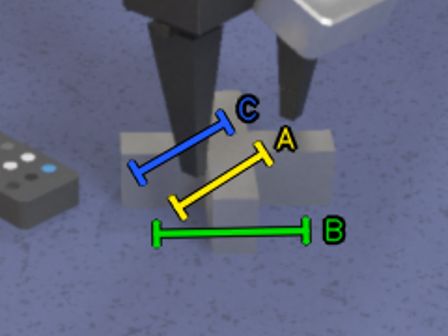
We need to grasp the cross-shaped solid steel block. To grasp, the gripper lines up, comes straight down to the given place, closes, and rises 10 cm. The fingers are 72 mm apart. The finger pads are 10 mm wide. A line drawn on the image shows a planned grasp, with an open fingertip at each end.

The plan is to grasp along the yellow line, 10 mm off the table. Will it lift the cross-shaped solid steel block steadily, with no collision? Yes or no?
Yes
